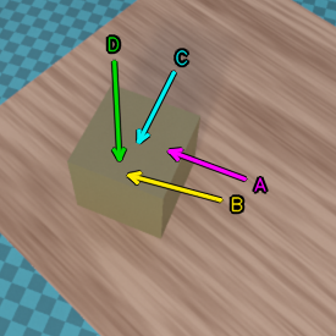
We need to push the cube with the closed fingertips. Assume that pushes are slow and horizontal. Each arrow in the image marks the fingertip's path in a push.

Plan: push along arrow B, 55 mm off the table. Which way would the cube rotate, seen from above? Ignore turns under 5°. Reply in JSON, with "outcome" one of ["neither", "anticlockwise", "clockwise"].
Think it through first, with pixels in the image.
The push goes from (220, 200) to (129, 175).
In the image, it goes mostly left.
The center of mass is at (136, 162). Projected to the push's height, it's at (135, 142).
The push's line passes below the center of mass.
Pushing left, below the center of mass, turns it clockwise.
Answer: {"outcome": "clockwise"}
